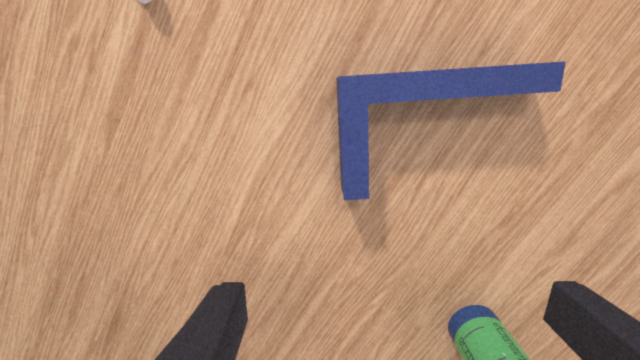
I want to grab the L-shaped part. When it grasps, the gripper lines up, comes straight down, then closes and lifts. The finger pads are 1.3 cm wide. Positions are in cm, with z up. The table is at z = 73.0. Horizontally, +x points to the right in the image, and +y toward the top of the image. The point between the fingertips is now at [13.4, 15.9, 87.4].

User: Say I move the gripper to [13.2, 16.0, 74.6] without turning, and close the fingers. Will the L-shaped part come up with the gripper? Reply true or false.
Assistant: true

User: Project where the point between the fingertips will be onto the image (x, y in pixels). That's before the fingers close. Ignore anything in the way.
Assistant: [350, 180]

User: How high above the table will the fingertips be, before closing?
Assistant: 1.6 cm

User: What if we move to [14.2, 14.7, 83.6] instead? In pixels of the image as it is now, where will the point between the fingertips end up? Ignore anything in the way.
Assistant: [392, 265]

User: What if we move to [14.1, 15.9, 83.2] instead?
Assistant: [389, 237]

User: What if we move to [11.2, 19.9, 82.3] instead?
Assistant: [328, 148]

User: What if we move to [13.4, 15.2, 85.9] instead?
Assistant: [385, 289]
